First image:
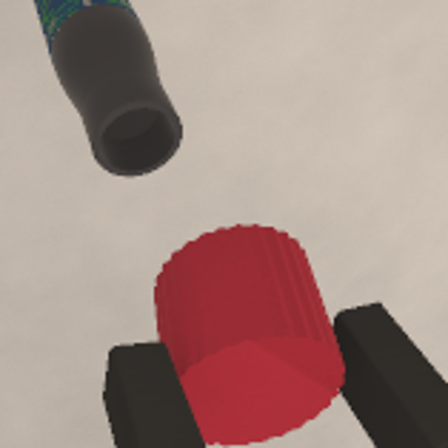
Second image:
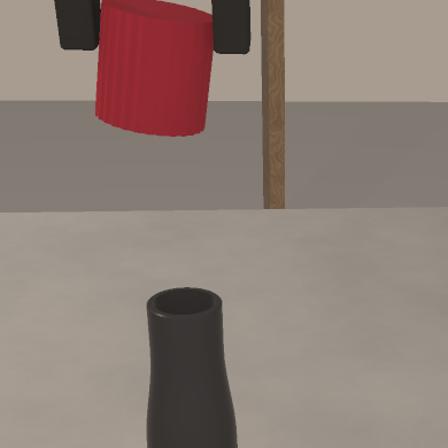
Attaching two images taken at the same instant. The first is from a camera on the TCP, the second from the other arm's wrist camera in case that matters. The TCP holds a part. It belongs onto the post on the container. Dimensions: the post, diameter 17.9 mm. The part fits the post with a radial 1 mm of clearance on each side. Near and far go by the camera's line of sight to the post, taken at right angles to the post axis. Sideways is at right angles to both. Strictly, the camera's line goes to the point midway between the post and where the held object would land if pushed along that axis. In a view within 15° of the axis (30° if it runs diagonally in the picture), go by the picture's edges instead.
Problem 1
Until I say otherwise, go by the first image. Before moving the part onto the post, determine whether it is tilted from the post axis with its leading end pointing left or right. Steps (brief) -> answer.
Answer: Leading end at (231, 282)
20 mm back along its center line: (252, 378)
If it were straight, that would be at (274, 374)
The difference has a component of 21.6 px left
At about 7.84 px/mm, that's 21.6 / 7.84 = 2.8 mm
Its back end leans asin(2.8 / 20) = 8° that way, so its leading end points right
=> right

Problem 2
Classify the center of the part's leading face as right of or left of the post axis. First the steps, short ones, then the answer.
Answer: Leading end at (231, 282), post at (138, 140)
Gap along the axis ≈ 43.3 mm
Pushed straight on, it lands at (163, 138)
Its miss has a component of 24.1 px right
Scale that way ≈ 5.27 px/mm
Offset = 24.1 / 5.27 = 4.6 mm
=> right

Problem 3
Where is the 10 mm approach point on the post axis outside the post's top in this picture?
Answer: (150, 168)

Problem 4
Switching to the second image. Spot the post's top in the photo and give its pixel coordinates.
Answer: (184, 301)

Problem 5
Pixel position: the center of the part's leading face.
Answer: (150, 120)

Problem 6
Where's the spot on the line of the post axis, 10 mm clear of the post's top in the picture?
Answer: (182, 262)

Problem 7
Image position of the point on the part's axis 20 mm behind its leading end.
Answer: (158, 25)

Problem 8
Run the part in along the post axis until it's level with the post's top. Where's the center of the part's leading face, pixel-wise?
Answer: (163, 301)
